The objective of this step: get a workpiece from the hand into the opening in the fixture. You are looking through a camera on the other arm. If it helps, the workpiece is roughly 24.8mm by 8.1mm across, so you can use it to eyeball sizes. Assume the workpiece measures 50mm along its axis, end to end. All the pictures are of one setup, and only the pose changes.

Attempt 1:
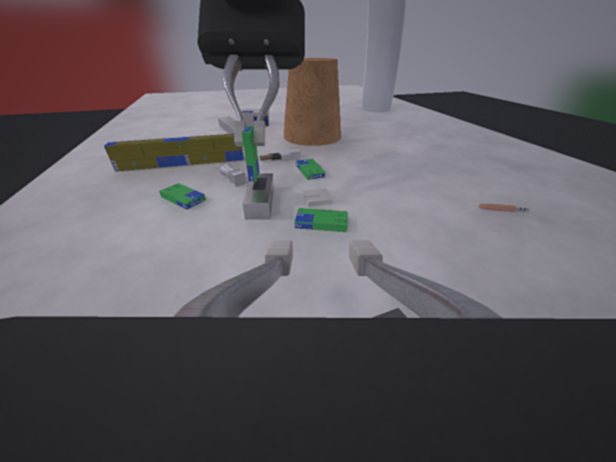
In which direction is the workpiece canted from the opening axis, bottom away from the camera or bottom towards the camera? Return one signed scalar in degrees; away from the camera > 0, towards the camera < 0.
-2
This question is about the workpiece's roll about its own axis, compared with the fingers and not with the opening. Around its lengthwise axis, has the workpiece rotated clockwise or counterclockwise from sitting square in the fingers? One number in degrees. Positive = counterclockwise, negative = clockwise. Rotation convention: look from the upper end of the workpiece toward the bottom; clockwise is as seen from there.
0
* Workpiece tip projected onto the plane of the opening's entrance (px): (255, 184)
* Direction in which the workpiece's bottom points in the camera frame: [0.02, 0.83, 0.56]

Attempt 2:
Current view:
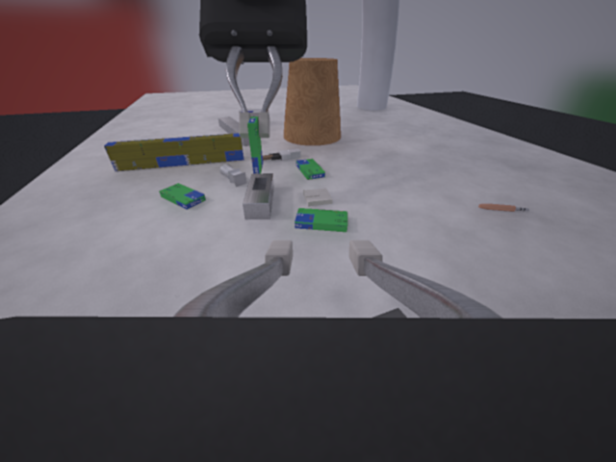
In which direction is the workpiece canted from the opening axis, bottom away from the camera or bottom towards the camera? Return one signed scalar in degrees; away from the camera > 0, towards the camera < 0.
0
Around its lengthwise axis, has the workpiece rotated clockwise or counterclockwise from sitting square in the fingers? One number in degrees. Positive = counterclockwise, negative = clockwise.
0
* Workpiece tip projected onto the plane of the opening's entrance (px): (260, 183)
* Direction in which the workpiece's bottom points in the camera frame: [0.00, 0.81, 0.58]

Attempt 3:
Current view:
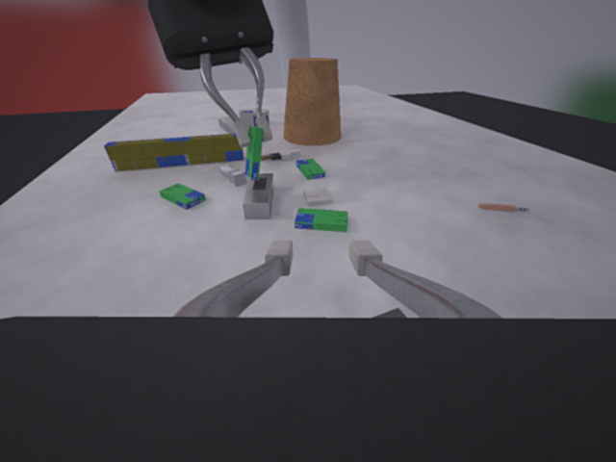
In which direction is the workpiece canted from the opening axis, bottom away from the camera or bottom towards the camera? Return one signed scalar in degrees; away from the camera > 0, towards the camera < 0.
-13
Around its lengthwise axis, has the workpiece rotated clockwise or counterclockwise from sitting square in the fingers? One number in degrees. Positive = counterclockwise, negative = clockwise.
3
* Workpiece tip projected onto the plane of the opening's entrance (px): (252, 187)
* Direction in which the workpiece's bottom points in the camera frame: [-0.16, 0.93, 0.34]

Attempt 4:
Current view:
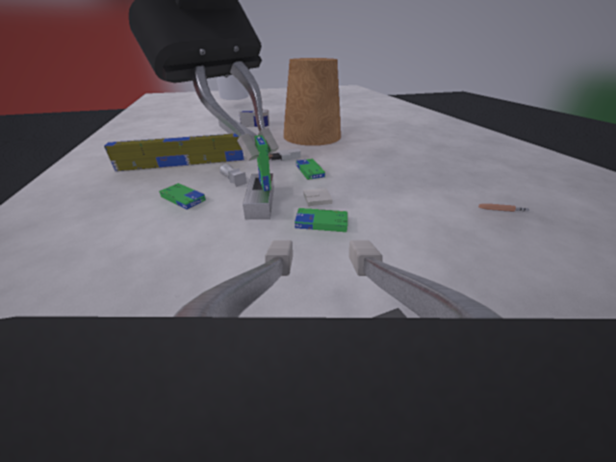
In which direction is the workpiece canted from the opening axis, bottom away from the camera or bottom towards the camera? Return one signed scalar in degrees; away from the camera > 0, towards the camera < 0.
4
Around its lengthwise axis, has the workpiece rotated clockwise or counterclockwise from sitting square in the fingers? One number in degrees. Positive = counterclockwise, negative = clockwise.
-25
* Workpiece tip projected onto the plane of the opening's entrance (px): (265, 186)
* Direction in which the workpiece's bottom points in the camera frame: [-0.01, 0.77, 0.64]

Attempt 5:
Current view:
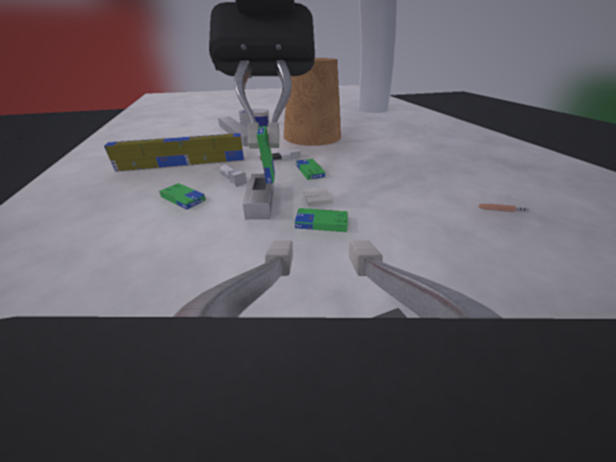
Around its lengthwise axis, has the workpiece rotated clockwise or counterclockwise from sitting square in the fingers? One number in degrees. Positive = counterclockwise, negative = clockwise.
0
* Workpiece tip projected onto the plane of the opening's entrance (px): (271, 186)
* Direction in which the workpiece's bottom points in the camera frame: [0.10, 0.80, 0.59]

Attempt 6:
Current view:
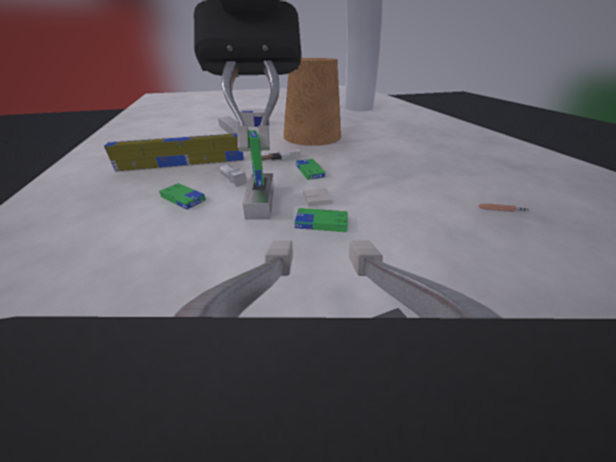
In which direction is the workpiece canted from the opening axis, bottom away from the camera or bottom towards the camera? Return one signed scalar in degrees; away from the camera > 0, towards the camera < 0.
0
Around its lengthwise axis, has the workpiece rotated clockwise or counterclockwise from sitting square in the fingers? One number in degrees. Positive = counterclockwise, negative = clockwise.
10
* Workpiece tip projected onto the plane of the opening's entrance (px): (259, 184)
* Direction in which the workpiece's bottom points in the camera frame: [0.00, 0.81, 0.58]

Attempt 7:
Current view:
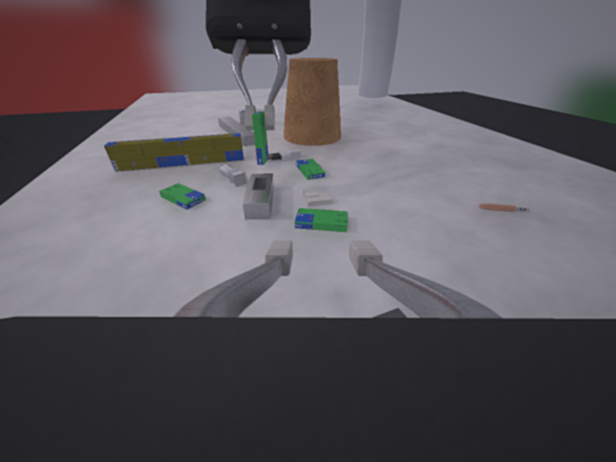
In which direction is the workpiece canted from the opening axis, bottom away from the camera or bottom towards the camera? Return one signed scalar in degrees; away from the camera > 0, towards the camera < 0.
-7
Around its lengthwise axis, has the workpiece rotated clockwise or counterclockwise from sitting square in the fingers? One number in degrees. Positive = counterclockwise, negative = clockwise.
-5
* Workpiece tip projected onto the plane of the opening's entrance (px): (264, 178)
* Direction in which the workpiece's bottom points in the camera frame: [0.02, 0.88, 0.48]

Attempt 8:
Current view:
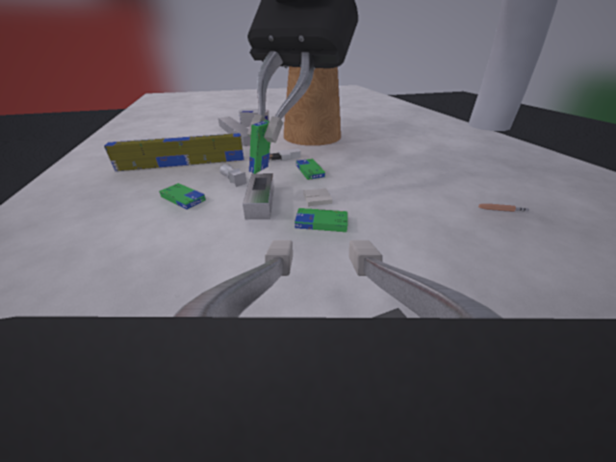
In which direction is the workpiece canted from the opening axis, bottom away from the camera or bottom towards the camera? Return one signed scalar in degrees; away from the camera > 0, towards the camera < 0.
4
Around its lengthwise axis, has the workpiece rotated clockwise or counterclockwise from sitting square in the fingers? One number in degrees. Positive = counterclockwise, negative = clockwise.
0
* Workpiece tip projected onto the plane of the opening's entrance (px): (259, 180)
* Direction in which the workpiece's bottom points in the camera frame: [-0.18, 0.78, 0.60]
